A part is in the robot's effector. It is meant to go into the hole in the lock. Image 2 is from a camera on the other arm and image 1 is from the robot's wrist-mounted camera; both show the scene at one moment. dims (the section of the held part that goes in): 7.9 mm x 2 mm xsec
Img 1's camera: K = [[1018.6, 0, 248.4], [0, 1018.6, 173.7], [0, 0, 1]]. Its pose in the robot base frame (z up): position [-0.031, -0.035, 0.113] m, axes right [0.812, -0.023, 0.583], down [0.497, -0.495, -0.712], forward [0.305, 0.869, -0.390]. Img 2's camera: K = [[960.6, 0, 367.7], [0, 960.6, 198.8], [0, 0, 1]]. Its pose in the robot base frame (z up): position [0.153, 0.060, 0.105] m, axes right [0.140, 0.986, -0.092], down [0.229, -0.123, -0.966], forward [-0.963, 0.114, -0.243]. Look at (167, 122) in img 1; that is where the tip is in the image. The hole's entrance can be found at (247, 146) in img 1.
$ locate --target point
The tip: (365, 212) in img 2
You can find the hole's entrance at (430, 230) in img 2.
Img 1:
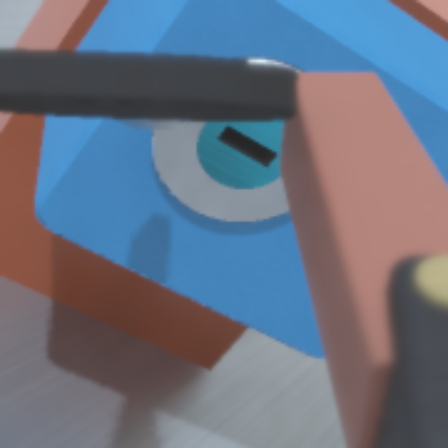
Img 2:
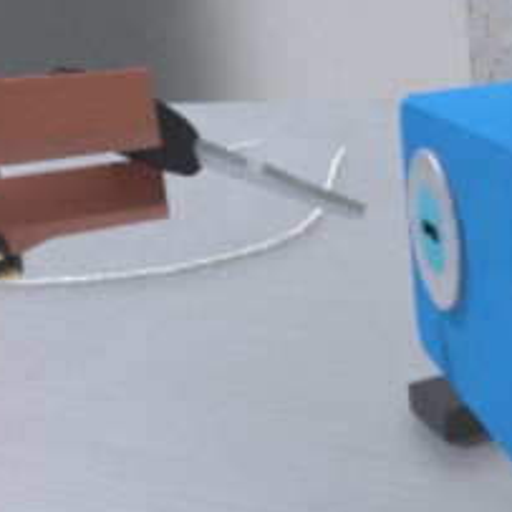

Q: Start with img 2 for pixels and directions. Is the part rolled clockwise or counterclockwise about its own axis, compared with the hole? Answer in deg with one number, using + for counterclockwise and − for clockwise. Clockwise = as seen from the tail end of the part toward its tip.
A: 32
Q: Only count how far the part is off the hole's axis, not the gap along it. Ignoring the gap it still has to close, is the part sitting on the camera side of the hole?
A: No
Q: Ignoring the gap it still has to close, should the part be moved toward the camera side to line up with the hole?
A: Yes
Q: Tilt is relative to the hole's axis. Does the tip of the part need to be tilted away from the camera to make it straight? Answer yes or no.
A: yes
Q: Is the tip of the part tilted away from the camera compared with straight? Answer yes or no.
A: no
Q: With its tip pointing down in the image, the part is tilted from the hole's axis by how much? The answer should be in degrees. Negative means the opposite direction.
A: 29
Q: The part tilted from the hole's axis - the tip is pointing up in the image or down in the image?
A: Down
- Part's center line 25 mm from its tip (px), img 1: (147, 108)
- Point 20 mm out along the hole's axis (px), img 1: (264, 233)
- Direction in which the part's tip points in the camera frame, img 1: [0.00, 0.00, 1.00]
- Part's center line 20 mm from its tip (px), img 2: (256, 172)
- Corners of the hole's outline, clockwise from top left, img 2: (422, 216), (438, 229), (439, 245), (423, 231)
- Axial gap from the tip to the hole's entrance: 7.3 mm
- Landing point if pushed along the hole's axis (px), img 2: (406, 206)
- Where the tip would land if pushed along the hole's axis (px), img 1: (165, 94)
